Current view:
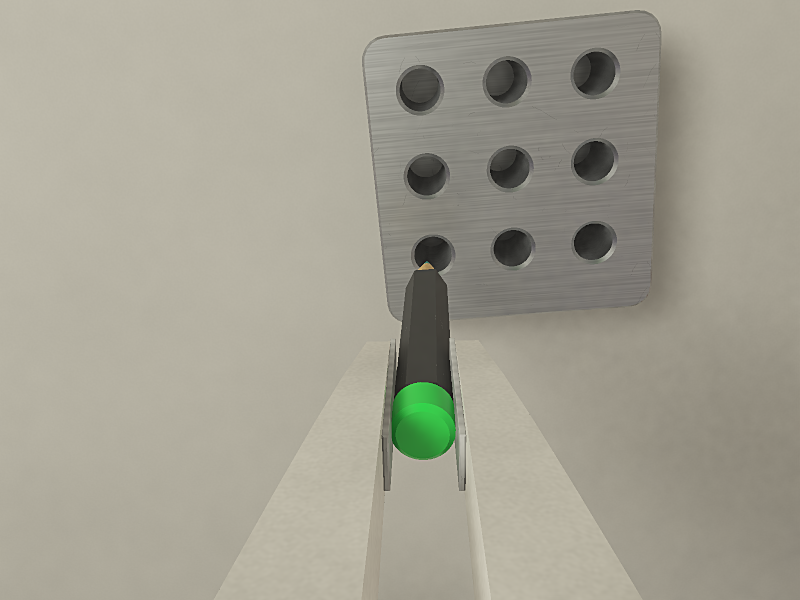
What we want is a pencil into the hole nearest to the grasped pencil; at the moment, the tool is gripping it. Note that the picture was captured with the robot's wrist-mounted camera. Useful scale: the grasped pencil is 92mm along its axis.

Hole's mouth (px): (433, 255)
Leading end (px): (426, 263)
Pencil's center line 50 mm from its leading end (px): (425, 332)
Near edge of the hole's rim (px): (432, 237)
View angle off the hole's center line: 17 degrees
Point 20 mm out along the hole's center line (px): (434, 276)
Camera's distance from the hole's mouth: 21.4 cm
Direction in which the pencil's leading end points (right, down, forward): [0.04, -0.36, 0.93]
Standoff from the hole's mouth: 16 mm
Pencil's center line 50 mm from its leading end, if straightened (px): (429, 332)
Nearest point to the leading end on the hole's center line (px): (434, 272)
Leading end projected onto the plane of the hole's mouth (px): (426, 247)

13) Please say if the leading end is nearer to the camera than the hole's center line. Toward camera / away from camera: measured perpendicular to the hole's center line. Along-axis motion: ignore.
Yes

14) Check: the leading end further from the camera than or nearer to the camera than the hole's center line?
Nearer

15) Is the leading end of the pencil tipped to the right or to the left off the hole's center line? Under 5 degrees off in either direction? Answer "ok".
ok

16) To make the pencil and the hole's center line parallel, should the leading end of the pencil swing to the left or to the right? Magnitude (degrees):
Left, 1 degree

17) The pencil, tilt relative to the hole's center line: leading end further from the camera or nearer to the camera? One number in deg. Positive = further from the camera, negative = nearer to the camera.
0

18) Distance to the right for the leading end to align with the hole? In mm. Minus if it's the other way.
2

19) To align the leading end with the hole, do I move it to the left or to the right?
Right
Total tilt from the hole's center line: 1 degree
